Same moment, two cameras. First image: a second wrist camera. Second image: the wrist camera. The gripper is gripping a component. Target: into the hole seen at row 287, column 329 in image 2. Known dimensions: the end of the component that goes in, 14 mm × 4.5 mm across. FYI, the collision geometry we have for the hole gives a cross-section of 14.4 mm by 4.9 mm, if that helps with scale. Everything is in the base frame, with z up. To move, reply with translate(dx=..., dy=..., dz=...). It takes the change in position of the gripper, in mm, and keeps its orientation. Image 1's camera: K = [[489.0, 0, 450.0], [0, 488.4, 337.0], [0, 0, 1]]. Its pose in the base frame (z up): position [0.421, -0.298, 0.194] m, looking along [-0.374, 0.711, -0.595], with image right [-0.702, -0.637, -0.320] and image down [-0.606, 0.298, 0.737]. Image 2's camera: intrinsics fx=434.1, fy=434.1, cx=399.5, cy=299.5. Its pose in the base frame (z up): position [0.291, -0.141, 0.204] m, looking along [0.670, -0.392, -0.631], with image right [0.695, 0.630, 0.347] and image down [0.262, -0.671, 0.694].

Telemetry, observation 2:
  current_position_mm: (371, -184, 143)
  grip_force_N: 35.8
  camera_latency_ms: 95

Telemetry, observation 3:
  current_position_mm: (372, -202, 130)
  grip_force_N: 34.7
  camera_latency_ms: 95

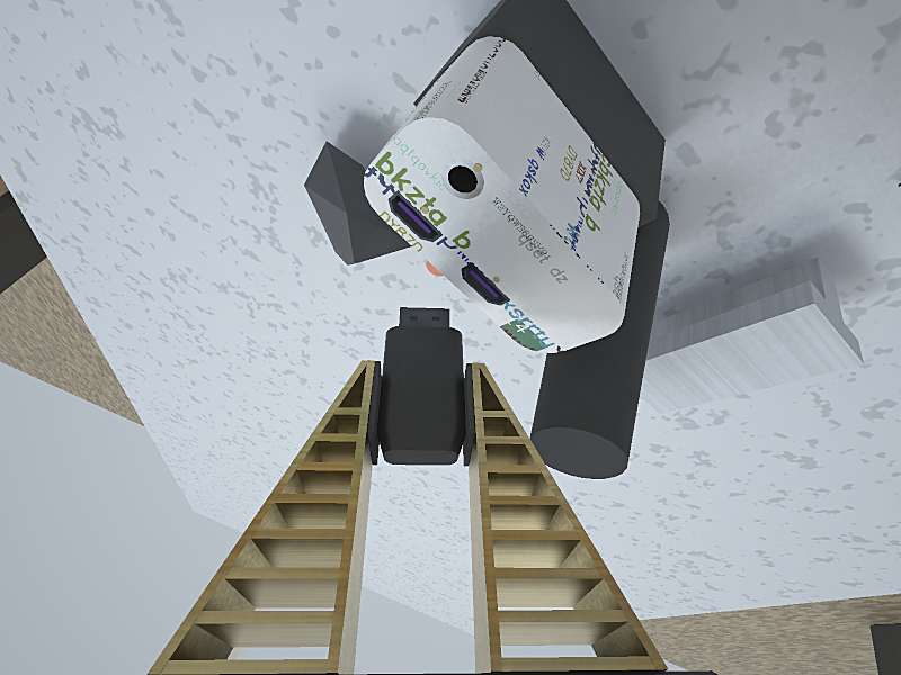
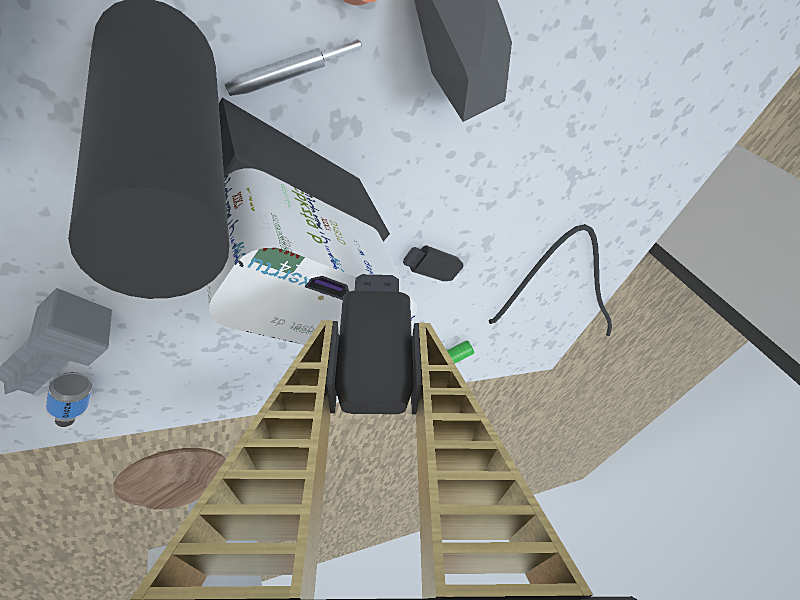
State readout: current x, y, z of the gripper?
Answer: (372, -202, 130)
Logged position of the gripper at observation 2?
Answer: (371, -184, 143)
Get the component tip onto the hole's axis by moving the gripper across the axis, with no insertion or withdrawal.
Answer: translate(dx=-6, dy=-15, dz=0)
